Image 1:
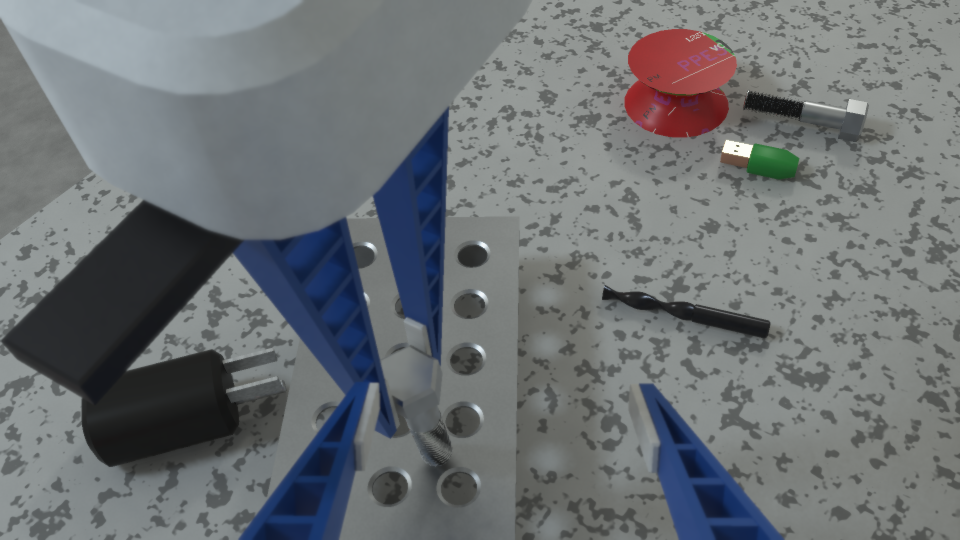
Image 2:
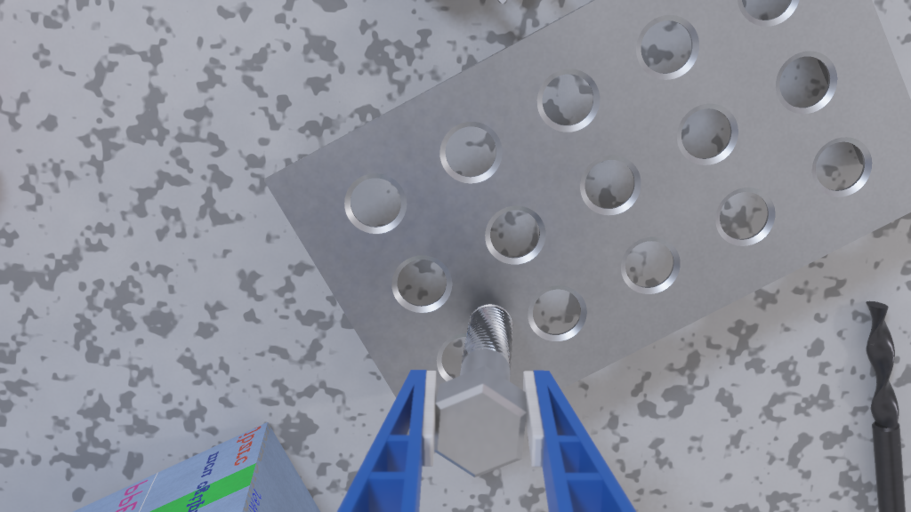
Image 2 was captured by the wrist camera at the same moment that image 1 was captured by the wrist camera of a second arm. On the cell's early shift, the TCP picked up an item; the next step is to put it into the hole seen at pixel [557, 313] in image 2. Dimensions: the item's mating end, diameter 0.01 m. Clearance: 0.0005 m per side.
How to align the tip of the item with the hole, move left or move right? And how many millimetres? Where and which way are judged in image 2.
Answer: Right, 14.9 mm
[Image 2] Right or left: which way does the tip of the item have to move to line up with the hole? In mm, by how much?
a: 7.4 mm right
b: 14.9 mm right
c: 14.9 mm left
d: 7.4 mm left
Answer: b
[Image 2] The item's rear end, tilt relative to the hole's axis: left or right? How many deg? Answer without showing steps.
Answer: Left, 7°
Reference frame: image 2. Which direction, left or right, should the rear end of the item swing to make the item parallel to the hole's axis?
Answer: Right
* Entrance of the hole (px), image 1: [462, 419]
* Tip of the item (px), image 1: [436, 451]
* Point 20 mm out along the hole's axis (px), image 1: [457, 384]
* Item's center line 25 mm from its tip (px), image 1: [423, 417]
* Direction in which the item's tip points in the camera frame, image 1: [0.11, 0.55, 0.83]
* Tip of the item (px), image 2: [490, 324]
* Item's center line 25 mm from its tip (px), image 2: [485, 370]
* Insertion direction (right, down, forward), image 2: [-0.05, -0.28, 0.96]
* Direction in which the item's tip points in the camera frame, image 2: [0.08, -0.29, 0.95]
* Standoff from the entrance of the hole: 4.4 mm
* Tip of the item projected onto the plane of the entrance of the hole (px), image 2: [488, 317]
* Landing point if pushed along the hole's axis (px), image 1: [438, 458]
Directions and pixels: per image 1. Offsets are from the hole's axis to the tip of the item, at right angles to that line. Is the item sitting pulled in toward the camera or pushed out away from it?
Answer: Pulled in toward the camera, 12.3 mm.
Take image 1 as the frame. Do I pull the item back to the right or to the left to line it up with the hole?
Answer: right
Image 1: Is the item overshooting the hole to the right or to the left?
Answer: left
